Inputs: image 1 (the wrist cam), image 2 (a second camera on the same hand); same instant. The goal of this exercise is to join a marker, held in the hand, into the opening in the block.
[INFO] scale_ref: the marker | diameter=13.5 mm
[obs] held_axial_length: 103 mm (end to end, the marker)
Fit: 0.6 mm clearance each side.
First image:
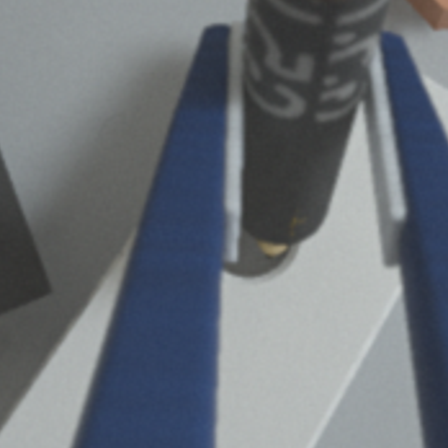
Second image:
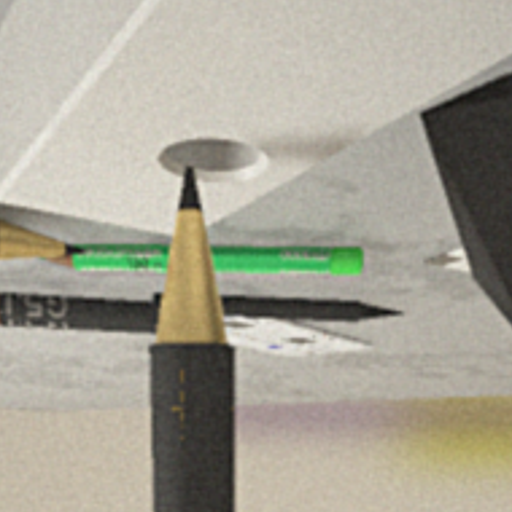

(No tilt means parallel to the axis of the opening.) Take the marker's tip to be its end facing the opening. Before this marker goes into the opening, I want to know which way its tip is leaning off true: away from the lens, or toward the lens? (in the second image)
Toward the lens

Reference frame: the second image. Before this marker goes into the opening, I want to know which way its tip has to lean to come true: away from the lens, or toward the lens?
Away from the lens

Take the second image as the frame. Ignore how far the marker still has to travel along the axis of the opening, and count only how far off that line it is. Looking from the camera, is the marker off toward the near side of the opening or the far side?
Near side

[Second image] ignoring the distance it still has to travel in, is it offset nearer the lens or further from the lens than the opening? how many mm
nearer the lens, 4 mm

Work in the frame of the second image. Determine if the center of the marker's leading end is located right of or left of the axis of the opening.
left

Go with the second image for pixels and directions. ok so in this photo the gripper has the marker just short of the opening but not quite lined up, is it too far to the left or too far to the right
too far to the left
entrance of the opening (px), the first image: (248,228)
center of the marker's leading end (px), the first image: (269,254)
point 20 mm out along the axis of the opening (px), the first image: (256,191)
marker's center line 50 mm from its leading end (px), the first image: (293,126)
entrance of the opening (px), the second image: (213,162)
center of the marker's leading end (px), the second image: (189,167)
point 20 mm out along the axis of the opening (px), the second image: (212,295)
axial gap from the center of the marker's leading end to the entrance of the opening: 0.003 m
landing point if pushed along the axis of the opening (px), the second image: (189,149)
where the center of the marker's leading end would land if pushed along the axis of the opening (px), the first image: (268,258)

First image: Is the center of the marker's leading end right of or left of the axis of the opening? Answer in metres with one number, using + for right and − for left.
0.003

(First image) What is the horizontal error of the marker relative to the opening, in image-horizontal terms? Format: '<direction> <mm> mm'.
right 3 mm
